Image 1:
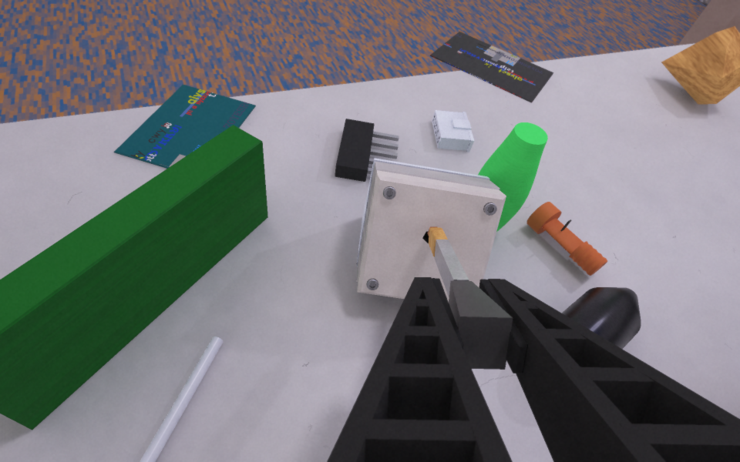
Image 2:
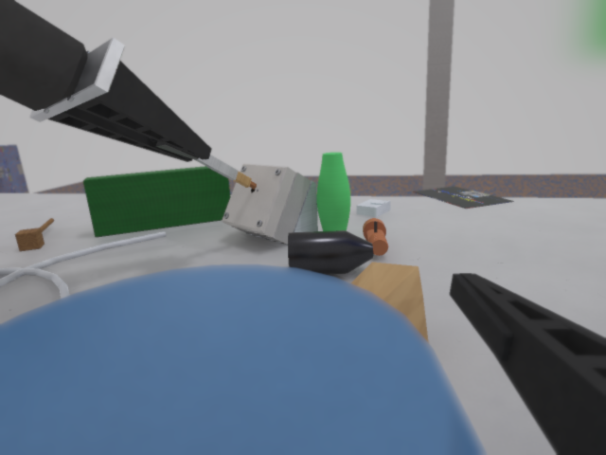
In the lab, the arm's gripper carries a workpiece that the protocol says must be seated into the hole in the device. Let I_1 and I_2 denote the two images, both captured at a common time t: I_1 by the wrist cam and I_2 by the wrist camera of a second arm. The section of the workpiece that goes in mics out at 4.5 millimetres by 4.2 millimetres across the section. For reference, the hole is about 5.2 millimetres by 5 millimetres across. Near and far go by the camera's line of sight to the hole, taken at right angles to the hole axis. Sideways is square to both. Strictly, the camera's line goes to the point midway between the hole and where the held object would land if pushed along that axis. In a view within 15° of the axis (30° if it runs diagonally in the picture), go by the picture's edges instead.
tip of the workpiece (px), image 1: (433, 231)
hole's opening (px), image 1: (429, 237)
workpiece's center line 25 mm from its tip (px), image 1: (443, 255)
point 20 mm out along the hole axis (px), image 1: (437, 257)
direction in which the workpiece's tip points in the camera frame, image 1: [0.00, -0.31, 0.95]
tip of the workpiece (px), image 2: (254, 186)
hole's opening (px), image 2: (252, 189)
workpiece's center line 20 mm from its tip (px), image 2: (234, 175)
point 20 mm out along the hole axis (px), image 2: (232, 179)
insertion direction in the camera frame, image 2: [0.62, 0.30, 0.72]
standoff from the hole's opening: 0.2 mm
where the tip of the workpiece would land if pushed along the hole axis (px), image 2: (255, 186)
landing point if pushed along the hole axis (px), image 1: (433, 231)

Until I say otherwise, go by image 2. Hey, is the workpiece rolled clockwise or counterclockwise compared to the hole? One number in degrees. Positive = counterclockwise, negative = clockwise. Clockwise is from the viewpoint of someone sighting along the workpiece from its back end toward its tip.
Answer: 8

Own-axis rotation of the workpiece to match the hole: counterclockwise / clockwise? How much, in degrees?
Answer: 8 degrees clockwise

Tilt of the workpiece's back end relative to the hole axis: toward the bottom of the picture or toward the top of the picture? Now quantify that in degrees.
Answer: 1 degree up

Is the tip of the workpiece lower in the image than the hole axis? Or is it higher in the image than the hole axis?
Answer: higher

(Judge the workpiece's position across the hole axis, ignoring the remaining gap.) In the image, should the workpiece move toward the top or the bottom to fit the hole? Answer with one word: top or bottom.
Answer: bottom
